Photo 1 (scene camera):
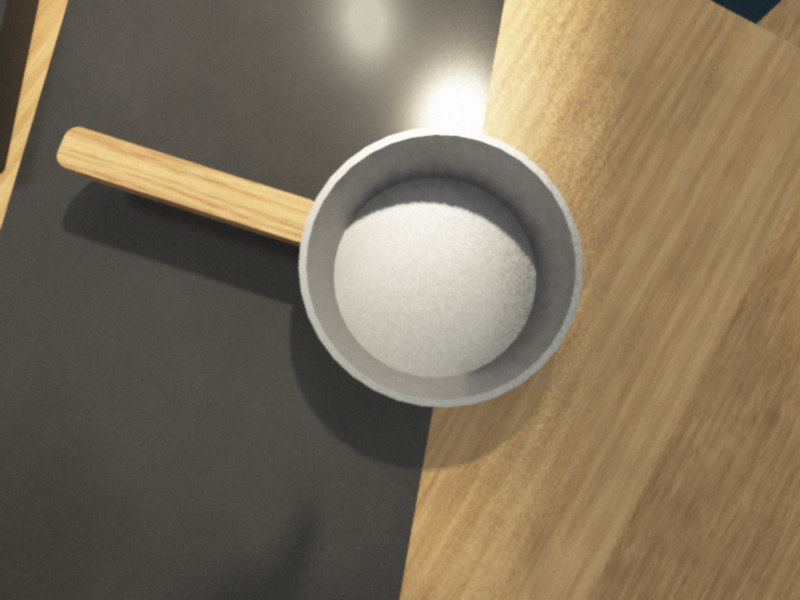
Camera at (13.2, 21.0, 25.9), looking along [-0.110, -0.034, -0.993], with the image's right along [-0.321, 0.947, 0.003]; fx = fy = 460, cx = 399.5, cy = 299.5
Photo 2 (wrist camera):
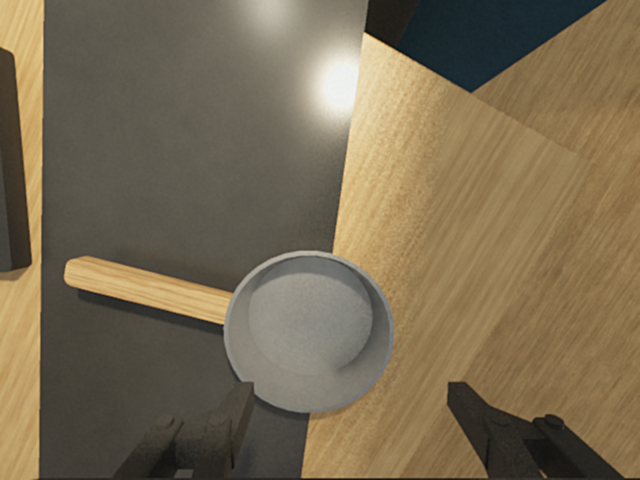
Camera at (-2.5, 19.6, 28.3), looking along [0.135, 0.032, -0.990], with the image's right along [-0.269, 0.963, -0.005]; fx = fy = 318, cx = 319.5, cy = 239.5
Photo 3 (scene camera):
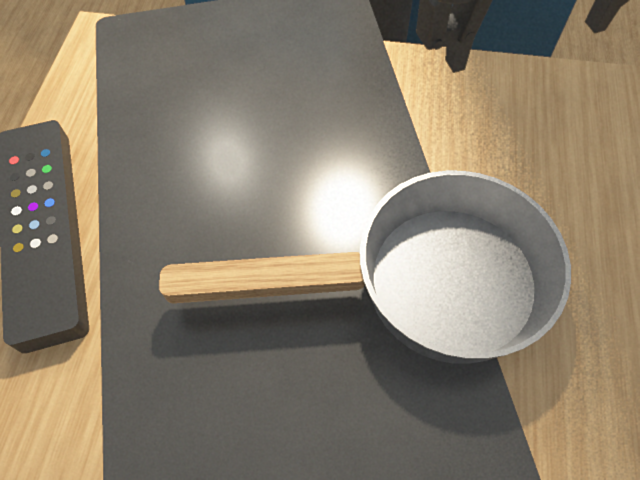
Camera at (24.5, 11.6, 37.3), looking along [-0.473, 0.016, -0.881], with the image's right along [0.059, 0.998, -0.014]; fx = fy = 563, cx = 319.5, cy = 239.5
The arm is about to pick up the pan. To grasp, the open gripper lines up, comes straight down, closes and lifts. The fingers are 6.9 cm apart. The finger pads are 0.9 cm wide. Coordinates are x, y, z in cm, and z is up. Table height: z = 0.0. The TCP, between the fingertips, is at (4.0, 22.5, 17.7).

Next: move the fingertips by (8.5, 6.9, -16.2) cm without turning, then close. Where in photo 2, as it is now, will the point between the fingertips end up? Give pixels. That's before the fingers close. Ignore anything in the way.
(381, 385)

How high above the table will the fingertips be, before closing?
1.6 cm

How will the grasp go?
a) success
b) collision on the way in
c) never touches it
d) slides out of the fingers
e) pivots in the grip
b
